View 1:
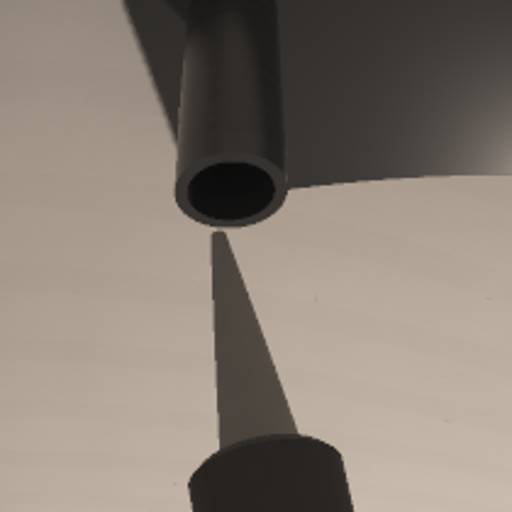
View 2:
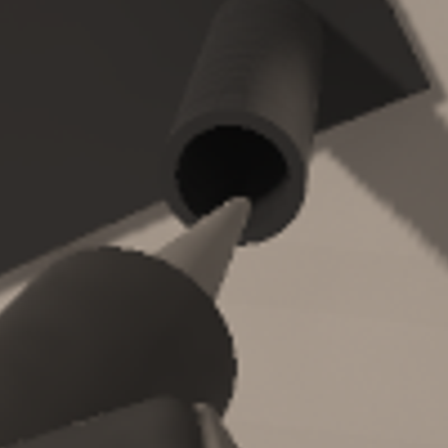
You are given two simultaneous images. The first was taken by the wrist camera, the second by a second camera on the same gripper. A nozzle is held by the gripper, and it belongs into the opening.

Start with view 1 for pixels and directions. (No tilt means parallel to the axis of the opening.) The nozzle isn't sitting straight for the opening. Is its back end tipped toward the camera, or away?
Away

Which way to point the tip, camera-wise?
Away from the camera.

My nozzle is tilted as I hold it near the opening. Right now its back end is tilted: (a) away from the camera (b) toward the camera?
a

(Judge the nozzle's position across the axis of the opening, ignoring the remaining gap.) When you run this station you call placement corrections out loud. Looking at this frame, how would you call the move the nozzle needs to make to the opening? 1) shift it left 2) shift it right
2

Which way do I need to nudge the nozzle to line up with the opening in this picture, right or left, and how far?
Right, 1.2 mm

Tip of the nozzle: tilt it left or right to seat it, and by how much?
Right by 8°
